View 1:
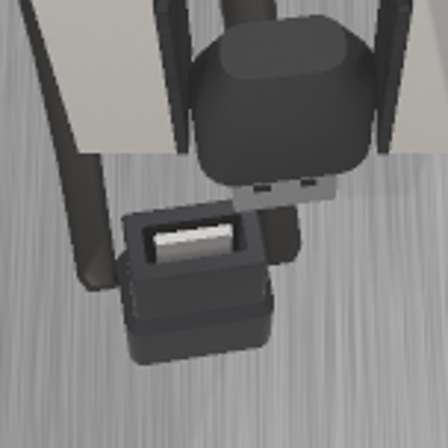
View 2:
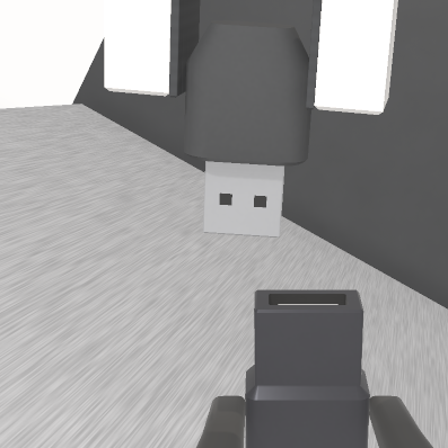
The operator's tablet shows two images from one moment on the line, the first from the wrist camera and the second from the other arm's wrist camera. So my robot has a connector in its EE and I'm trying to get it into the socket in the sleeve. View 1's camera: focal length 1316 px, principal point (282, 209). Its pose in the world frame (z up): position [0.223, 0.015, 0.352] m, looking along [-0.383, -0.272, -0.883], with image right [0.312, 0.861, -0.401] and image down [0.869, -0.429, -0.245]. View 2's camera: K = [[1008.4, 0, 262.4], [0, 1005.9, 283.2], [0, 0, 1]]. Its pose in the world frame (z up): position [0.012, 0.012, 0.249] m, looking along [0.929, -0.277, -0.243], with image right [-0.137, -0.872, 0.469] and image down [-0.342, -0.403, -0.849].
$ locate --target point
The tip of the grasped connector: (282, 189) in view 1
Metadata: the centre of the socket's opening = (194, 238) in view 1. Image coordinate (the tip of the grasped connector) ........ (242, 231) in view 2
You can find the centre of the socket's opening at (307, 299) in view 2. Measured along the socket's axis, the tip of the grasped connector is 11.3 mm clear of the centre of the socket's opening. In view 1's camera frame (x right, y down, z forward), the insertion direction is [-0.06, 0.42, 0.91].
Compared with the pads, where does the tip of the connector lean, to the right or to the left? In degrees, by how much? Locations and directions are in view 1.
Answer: 0 degrees
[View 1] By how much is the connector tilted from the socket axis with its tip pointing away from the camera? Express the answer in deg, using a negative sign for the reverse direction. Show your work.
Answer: If it were straight, the connector would be seen about 26° from end-on
It's seen about 25° from end-on
Its back end leans 26 - 25 = 1° nearer to the camera, so its tip points further from the camera
Final answer: 1
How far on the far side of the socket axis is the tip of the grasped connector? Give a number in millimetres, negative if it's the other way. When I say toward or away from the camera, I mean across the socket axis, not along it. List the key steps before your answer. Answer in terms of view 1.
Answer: View 1: tip at (282, 189), socket at (194, 238)
View 2: tip at (242, 231), socket at (307, 299)
Let g be the gap along the axis, d the offset away from view 1's camera, and s the offset to the right in view 1
s ≈ 10.3 mm
In view 1 it looks 5.6 mm out along the axis: 0.4 g + 0.91 d - 0.07 s = 5.6
In view 2 it looks 10.5 mm out along the axis: 0.93 g - 0.35 d + 0.06 s = 10.5
Solving: g = 11.4 mm, d = 2.0 mm
Final answer: 2.0
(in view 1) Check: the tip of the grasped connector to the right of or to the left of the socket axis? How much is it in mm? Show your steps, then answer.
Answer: Tip at (282, 189), socket at (194, 238)
Gap along the axis ≈ 11.3 mm
Pushed straight in, it lands at (277, 228)
Its miss has a component of 82.6 px to the right
Scale that way ≈ 8.03 px/mm
Offset = 82.6 / 8.03 = 10.3 mm
Final answer: Right, 10.3 mm
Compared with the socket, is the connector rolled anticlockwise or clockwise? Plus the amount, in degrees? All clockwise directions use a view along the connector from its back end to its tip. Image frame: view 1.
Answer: Clockwise, 2 degrees
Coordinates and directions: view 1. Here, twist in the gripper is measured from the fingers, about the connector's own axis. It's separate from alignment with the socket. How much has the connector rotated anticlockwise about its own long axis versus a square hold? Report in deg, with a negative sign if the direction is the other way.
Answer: 8
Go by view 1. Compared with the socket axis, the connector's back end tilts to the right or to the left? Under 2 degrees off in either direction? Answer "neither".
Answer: Left
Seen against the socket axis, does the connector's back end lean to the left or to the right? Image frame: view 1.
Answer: Left
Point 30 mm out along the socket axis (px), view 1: (192, 123)
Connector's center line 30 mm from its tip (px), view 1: (282, 57)
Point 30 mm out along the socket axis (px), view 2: (310, 113)
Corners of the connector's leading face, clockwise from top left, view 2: (205, 224), (280, 229), (279, 238), (202, 233)
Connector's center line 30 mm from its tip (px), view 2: (252, 36)
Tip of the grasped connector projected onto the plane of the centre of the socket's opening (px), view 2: (242, 298)
